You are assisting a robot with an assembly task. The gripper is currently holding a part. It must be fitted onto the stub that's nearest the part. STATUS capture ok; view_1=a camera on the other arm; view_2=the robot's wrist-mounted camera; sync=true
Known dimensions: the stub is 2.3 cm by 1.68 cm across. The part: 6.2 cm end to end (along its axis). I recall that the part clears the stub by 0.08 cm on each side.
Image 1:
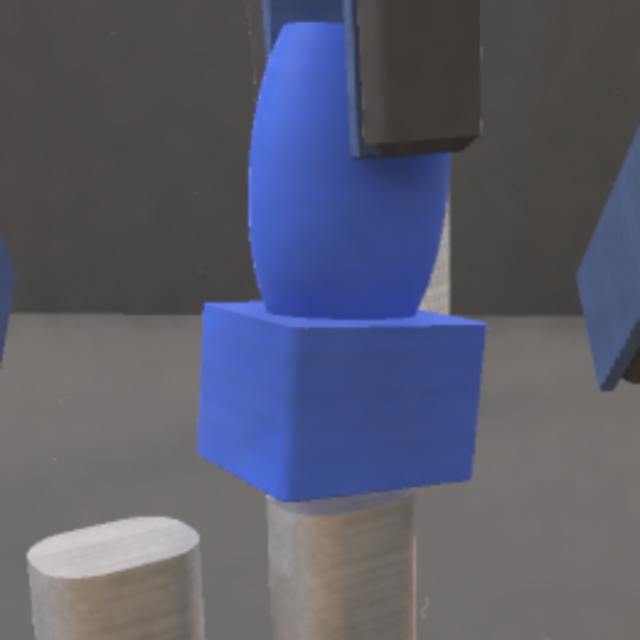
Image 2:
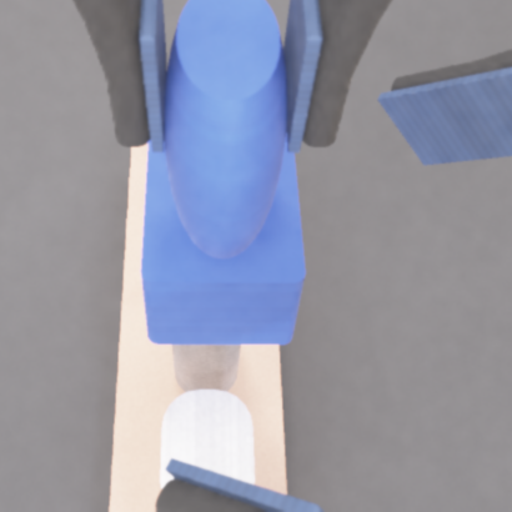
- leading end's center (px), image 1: (332, 466)
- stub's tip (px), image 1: (340, 490)
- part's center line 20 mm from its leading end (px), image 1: (341, 335)
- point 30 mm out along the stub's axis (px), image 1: (336, 299)
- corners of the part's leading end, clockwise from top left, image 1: (192, 452), (369, 437), (477, 480), (282, 504)
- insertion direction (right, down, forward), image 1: [0.04, 0.97, 0.22]
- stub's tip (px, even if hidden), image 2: (207, 264)
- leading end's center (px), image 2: (218, 267)
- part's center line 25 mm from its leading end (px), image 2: (221, 193)
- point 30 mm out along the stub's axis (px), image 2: (207, 192)
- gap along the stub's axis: 5.2 mm
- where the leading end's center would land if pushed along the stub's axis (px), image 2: (218, 277)
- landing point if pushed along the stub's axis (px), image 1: (333, 498)
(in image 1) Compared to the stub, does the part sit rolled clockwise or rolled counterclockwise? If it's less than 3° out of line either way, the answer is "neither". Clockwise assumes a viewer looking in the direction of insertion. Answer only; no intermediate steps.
neither
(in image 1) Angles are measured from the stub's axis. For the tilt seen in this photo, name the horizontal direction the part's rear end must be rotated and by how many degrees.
Left, 5°
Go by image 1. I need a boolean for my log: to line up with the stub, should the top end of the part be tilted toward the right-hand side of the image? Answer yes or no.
no
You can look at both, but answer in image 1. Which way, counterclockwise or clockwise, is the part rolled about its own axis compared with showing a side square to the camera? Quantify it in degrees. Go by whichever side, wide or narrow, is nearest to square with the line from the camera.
35° counterclockwise
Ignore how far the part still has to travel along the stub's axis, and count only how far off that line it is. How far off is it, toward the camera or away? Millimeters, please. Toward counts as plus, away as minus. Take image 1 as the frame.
+3.6 mm
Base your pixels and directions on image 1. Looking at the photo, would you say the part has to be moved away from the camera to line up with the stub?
Yes
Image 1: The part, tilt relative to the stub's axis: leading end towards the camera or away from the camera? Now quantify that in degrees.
3° towards
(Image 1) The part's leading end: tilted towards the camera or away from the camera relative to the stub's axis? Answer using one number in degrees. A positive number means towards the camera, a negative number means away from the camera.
3
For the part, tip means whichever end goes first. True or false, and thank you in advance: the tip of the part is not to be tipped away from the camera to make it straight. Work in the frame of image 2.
False
